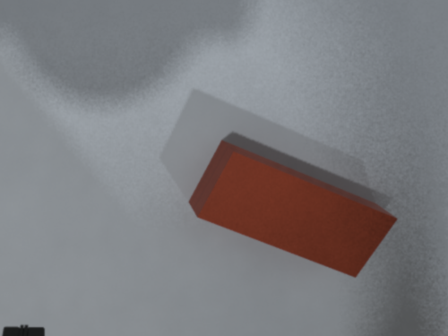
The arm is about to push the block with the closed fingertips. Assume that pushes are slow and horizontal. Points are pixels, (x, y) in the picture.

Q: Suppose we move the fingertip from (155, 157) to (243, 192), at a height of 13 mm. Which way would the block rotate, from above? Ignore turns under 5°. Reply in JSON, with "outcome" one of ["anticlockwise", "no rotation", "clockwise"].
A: {"outcome": "no rotation"}
